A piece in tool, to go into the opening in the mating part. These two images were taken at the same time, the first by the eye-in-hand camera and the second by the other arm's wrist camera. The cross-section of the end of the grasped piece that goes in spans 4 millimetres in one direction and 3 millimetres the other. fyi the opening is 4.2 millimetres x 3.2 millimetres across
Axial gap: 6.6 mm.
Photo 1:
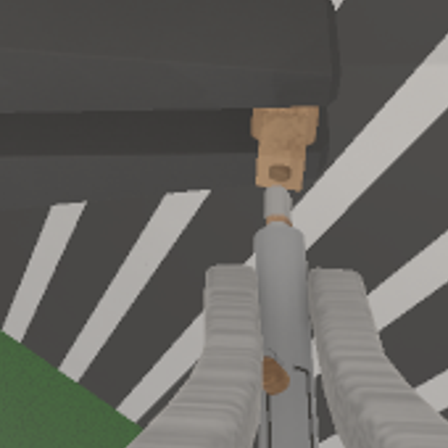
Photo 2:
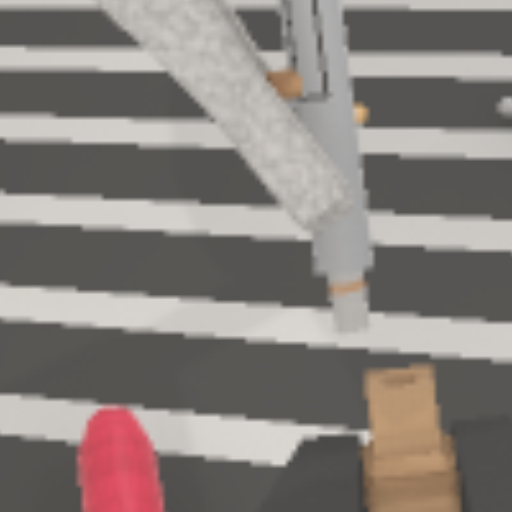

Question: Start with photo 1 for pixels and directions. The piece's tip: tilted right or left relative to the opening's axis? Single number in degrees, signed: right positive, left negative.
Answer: -6
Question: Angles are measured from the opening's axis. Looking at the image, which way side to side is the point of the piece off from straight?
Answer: Left
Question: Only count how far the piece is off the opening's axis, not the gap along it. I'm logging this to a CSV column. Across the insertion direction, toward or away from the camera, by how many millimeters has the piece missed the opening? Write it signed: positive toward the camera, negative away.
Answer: 4.4
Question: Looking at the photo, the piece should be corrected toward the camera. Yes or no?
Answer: No
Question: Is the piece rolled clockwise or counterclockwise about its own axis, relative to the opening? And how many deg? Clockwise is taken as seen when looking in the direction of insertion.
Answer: Unclear from this view: somewhere between 13° counterclockwise and 46° counterclockwise. I'd look again from closer, or from another side.
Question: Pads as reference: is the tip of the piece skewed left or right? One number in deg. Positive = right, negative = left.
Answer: 0
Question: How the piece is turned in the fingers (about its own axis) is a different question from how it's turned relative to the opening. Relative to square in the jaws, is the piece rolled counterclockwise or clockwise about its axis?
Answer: Counterclockwise
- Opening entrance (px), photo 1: (279, 173)
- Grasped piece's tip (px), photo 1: (277, 193)
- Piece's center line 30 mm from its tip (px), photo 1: (287, 417)
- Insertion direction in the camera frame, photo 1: [0.19, -0.72, 0.67]
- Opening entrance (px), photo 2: (399, 379)
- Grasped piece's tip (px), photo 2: (353, 329)
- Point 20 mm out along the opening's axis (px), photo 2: (380, 207)
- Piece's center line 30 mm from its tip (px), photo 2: (316, 50)
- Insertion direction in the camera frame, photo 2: [0.13, 0.90, 0.41]
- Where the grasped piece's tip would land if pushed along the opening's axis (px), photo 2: (359, 384)
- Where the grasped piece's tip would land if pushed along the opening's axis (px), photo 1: (281, 154)
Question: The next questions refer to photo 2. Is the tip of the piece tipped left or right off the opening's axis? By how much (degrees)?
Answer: 0°
